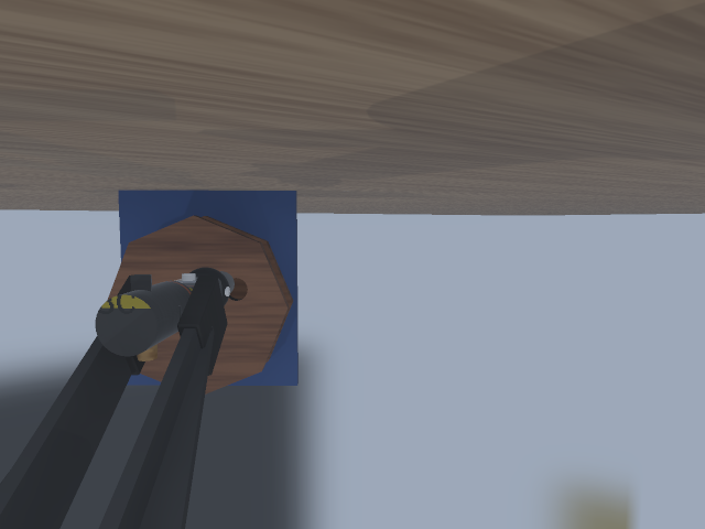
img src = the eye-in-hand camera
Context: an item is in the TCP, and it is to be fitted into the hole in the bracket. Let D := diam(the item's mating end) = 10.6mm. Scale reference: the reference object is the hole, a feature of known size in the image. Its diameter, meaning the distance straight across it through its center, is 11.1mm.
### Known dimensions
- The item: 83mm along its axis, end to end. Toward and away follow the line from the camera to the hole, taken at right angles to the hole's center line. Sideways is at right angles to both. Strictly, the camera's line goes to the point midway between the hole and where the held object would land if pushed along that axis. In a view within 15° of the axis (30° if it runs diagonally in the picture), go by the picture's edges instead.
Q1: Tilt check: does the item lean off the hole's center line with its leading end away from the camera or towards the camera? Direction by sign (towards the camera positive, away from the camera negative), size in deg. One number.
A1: 1
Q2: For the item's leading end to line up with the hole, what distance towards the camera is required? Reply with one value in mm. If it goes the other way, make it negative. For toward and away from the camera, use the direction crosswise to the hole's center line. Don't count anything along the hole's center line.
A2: -4.2
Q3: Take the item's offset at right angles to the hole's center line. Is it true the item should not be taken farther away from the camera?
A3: No
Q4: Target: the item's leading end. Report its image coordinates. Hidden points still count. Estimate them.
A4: [222, 283]
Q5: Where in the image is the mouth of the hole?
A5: [236, 289]
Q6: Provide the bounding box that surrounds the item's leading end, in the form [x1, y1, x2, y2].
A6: [210, 271, 234, 295]
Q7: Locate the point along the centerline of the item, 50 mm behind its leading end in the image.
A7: [176, 303]
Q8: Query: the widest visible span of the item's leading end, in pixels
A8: 24 px
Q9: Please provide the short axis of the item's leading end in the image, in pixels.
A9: 23 px
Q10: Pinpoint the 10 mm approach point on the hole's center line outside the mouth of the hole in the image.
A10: [230, 292]
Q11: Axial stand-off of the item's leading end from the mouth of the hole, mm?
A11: 28.6 mm
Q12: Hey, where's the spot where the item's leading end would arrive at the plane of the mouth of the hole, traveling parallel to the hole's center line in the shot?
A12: [238, 276]
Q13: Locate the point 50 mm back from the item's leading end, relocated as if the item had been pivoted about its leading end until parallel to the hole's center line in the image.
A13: [179, 303]
